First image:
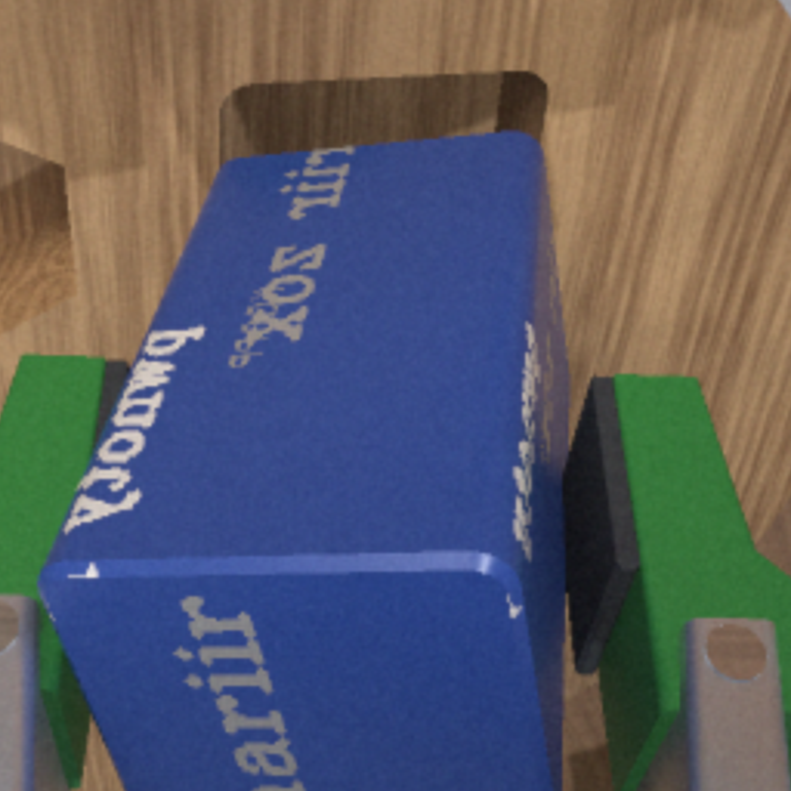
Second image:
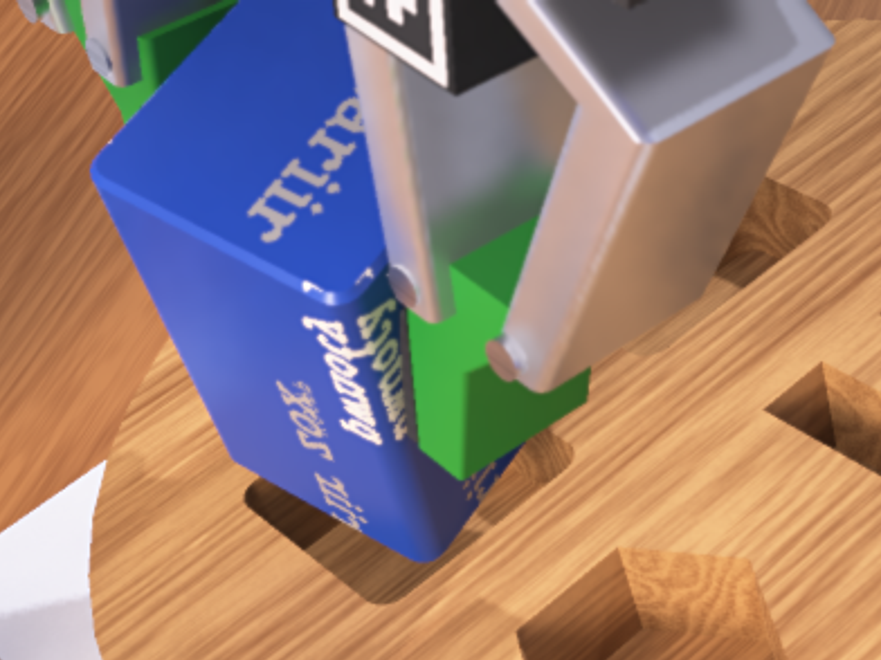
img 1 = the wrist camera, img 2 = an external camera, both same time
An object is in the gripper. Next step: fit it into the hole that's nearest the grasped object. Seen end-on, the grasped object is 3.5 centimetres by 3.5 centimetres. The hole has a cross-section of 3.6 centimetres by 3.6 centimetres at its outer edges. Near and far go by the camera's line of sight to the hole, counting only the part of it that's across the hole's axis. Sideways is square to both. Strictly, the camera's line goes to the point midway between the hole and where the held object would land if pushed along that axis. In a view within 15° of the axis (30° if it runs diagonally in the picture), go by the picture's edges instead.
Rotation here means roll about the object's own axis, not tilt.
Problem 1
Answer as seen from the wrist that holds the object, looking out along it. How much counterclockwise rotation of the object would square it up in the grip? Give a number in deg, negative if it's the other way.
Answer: -13.0
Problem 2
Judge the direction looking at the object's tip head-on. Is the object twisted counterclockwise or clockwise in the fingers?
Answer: clockwise
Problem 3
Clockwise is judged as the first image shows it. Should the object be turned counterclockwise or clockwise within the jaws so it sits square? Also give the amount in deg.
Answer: clockwise, 13.0°
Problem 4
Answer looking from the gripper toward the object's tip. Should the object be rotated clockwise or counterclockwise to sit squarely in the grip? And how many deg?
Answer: clockwise, 13.0°
